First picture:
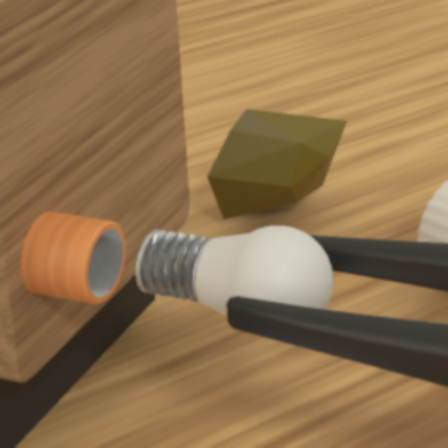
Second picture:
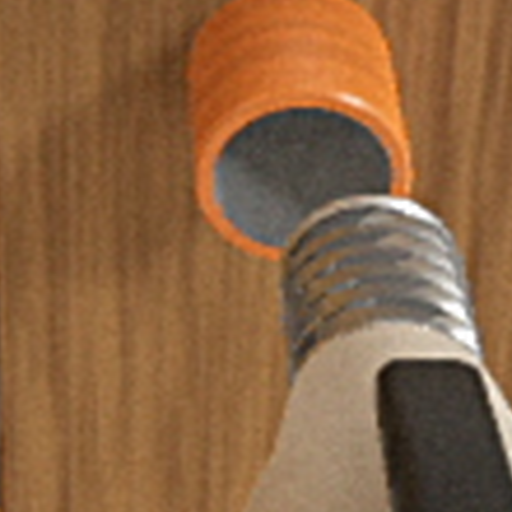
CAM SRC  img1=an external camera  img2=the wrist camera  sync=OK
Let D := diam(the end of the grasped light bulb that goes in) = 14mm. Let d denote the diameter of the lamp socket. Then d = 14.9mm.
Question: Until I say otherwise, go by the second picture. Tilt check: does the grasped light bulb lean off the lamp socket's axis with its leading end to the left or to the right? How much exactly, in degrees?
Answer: 0°
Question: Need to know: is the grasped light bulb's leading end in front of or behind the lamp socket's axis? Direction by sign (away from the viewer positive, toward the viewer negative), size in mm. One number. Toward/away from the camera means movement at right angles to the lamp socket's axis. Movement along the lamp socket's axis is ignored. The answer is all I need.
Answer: -1.6
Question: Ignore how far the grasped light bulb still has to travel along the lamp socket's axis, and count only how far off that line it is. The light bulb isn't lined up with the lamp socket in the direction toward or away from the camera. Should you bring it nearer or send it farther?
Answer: Farther
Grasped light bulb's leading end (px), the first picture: (150, 260)
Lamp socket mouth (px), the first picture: (105, 262)
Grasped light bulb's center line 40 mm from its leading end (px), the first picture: (326, 290)
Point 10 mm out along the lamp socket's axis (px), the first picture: (147, 270)
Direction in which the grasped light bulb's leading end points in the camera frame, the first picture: [-0.96, -0.12, 0.24]
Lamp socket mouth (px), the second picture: (301, 180)
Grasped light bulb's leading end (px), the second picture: (367, 262)
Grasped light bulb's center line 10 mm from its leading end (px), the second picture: (382, 360)
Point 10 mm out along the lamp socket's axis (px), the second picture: (312, 265)
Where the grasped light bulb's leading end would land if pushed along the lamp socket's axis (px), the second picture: (350, 158)
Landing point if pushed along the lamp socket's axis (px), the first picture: (99, 252)
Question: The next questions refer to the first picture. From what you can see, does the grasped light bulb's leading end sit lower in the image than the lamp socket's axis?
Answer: No
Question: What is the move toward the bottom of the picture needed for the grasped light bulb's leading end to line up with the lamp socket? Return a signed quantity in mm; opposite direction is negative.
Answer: +2.0
